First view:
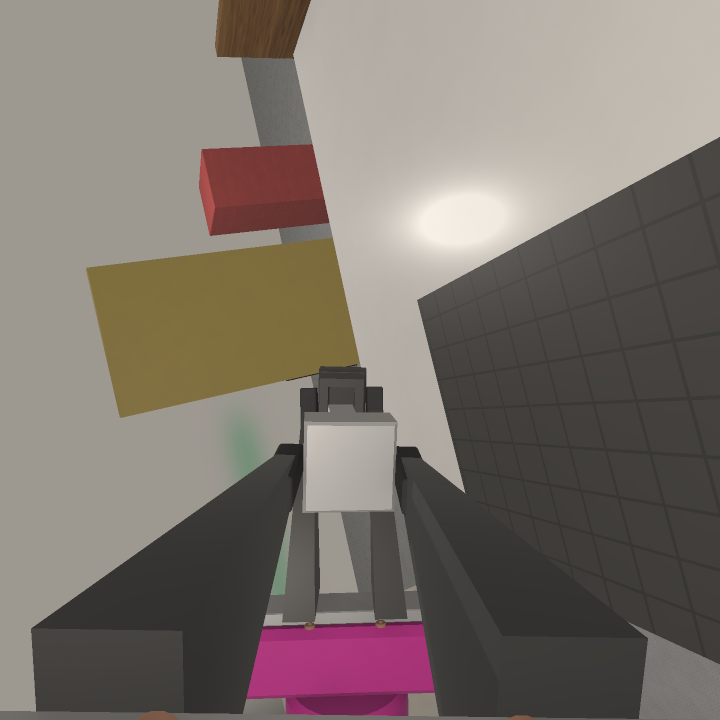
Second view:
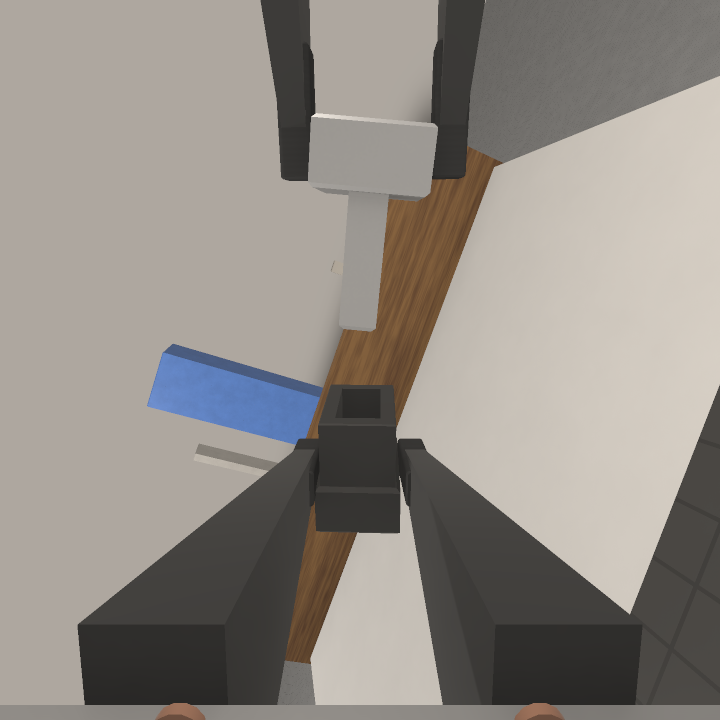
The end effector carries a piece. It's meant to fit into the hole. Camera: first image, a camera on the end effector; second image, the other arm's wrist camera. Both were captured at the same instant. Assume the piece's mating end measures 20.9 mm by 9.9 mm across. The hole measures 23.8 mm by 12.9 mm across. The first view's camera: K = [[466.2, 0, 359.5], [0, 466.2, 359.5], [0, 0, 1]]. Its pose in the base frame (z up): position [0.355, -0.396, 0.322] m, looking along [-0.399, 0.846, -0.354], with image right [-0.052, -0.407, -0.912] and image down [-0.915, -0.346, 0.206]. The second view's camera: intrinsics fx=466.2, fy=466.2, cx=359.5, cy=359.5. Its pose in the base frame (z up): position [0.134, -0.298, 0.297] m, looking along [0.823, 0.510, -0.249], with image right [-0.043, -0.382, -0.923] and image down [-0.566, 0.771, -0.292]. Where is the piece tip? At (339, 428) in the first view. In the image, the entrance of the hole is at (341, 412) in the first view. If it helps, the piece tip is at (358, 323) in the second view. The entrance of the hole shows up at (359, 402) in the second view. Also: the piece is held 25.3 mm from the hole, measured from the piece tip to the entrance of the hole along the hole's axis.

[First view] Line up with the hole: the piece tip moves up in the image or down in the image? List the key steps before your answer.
Tip at (339, 428), hole at (341, 412)
Gap along the axis ≈ 25.3 mm
Pushed straight in, it lands at (340, 415)
Its miss has a component of 3.1 px down in the image
Scale that way ≈ 2.07 px/mm
Offset = 3.1 / 2.07 = 1.5 mm
So: Up
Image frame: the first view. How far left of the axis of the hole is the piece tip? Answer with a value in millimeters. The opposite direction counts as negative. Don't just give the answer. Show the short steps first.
Tip at (339, 428), hole at (341, 412)
Gap along the axis ≈ 25.3 mm
Pushed straight in, it lands at (340, 415)
Its miss has a component of 0.1 px left
Scale that way ≈ 2.11 px/mm
Offset = 0.1 / 2.11 = 0.0 mm
So: 0.0
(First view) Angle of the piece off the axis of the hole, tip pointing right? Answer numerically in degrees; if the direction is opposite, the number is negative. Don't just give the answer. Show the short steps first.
Tip at (339, 428)
50 mm back along its center line: (349, 467)
If it were straight, that would be at (335, 467)
The difference has a component of 14.9 px right
At about 3.18 px/mm, that's 14.9 / 3.18 = 4.7 mm
Its rear end leans asin(4.7 / 50) = 5° that way, so its tip points left
So: -5
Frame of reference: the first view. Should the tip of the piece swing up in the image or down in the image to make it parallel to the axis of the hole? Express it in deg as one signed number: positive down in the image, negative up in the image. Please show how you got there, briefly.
Tip at (339, 428)
50 mm back along its center line: (349, 467)
If it were straight, that would be at (335, 467)
The difference has a component of 0.3 px down in the image
At about 3.09 px/mm, that's 0.3 / 3.09 = 0.1 mm
Its rear end leans asin(0.1 / 50) = 0° that way
So: 0
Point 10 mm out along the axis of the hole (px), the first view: (340, 416)
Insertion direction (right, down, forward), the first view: [-0.02, -0.10, 0.99]
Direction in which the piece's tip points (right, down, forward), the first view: [-0.11, -0.10, 0.99]
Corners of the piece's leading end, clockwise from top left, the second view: (348, 315), (372, 317), (370, 331), (343, 328)
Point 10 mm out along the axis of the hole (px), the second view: (359, 371)
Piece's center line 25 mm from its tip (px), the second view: (366, 234)
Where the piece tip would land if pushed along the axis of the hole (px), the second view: (359, 404)
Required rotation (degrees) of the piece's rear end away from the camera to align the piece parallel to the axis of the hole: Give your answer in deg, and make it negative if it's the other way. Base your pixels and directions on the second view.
0
